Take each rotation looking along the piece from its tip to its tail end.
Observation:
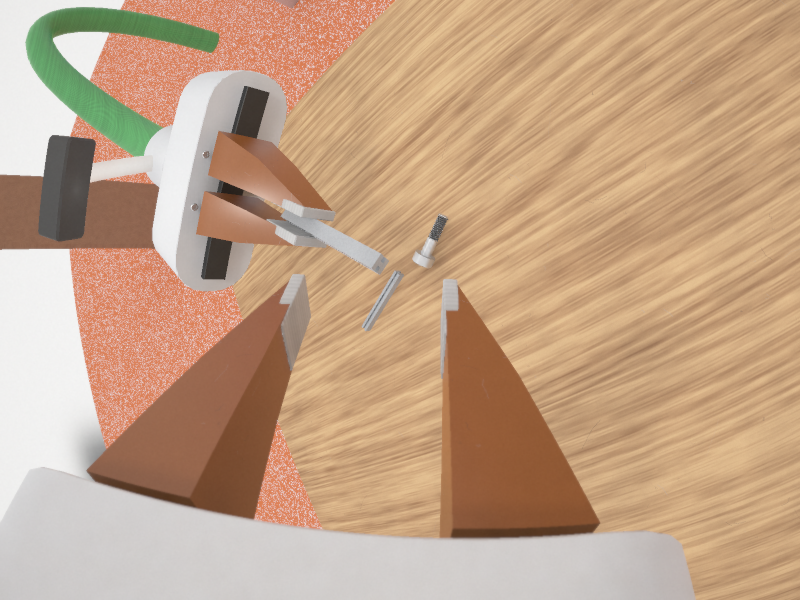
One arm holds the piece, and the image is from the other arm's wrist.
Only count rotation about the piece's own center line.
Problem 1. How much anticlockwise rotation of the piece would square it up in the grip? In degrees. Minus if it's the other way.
+25

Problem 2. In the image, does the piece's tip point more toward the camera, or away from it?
toward
